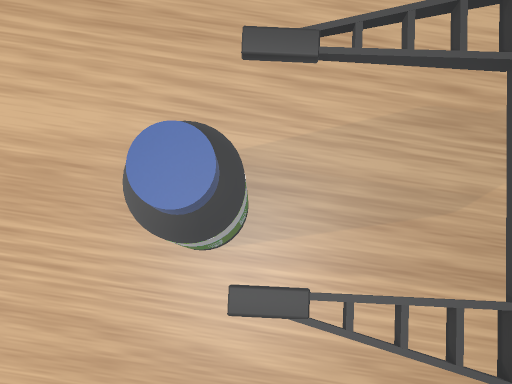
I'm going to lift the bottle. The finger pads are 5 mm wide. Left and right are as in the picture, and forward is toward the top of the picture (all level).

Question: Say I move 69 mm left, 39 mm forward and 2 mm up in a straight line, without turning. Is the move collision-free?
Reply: No
